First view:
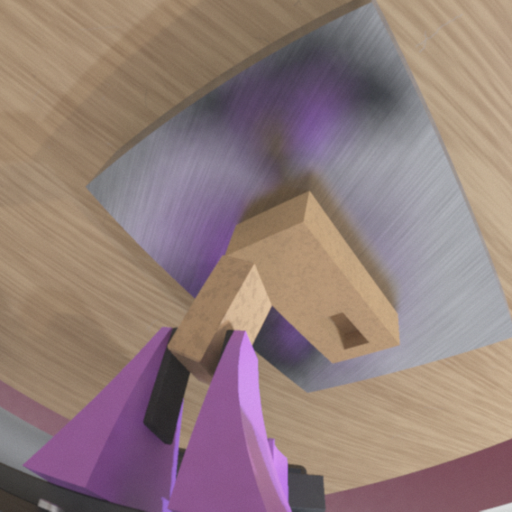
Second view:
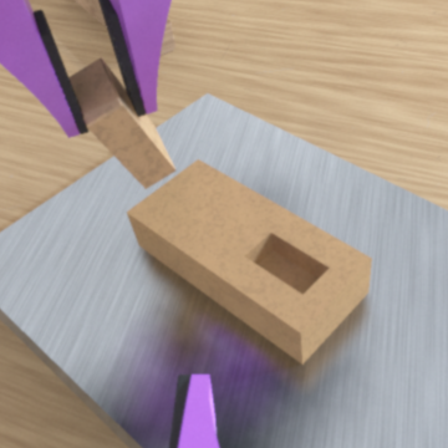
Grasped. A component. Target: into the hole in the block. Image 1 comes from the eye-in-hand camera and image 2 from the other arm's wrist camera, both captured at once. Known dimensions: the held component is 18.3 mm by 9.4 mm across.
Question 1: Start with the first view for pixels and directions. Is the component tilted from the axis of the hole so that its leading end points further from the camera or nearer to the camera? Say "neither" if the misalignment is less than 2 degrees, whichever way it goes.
Nearer

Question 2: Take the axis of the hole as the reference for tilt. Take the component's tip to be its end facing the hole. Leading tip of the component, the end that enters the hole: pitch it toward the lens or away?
Away

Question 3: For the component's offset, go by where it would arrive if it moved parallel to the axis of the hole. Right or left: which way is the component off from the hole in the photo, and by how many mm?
Left, 29.8 mm

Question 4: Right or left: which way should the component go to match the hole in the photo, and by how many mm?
Right, 29.8 mm

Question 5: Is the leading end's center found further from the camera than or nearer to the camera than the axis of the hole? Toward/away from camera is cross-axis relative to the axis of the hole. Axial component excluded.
Nearer

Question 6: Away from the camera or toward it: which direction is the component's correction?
Away from the camera.

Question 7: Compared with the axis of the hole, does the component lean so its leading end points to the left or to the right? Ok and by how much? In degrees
16 degrees right

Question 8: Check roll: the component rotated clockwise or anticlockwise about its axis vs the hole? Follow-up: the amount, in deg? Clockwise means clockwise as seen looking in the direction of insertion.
25 degrees clockwise

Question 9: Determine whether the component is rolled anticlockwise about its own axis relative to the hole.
No
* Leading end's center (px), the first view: [248, 280]
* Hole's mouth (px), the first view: [343, 332]
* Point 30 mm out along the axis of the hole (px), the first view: [340, 411]
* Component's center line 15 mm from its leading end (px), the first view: [222, 328]
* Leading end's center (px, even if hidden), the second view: [150, 157]
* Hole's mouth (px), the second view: [286, 261]
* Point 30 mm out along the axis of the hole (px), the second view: [278, 172]
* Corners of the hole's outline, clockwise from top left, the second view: [244, 256], [271, 232], [329, 267], [302, 294]
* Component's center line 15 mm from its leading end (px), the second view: [121, 123]
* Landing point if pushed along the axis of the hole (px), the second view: [161, 191]
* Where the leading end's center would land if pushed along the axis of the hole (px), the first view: [258, 247]

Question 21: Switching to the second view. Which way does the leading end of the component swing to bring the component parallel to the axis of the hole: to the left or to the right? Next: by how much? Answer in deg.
16 degrees left

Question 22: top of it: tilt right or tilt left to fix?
right
